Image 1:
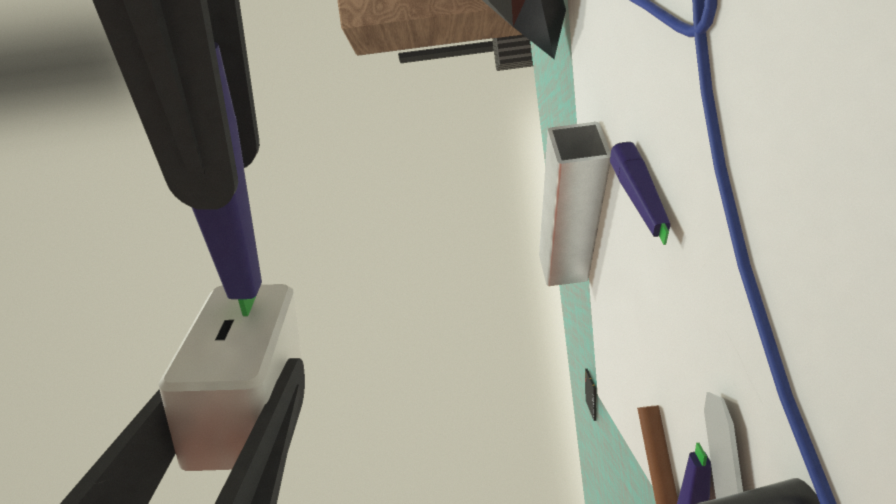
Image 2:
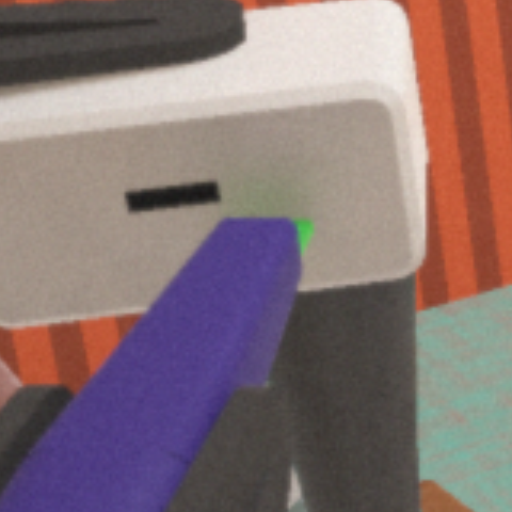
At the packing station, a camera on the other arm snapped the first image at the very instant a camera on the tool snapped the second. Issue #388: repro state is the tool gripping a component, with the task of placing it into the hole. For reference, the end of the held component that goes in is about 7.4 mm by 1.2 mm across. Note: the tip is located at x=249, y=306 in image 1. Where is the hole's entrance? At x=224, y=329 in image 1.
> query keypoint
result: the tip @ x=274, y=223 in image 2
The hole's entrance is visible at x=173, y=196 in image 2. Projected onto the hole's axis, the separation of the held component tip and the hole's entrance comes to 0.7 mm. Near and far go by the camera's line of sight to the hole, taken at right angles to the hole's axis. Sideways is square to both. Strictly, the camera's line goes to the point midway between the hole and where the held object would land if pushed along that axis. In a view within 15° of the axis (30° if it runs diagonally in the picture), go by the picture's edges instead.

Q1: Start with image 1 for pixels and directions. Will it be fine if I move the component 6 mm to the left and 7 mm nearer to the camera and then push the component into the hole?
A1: No. Swing the component's tail end 5° to the right and 8° further from the camera, pivoting on its tip. Turn it 4° anticlockwise, as seen from its tail end. Then make that move, and slide it straight in.
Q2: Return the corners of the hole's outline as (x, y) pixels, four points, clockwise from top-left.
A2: x=224, y=319, x=234, y=319, x=224, y=340, x=214, y=340
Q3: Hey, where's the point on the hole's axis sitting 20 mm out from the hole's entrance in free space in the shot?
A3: x=210, y=250
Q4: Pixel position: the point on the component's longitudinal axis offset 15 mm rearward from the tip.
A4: x=235, y=256
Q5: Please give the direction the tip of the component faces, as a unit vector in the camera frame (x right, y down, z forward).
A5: [0.01, 0.81, 0.59]
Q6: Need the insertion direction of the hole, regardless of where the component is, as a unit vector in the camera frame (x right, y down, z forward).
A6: [-0.01, 0.90, 0.44]
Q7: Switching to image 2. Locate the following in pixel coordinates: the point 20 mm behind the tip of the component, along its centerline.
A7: x=215, y=330
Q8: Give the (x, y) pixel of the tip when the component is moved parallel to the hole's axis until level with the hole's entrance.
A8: x=275, y=220
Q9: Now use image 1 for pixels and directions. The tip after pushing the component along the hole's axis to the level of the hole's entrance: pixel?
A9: x=250, y=309
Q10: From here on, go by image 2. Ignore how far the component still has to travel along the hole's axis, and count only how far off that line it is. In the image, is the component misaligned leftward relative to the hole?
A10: No
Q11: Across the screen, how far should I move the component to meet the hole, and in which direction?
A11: 9 mm to the left
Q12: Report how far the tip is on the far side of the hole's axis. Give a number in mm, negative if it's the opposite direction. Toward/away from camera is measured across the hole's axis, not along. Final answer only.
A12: 1
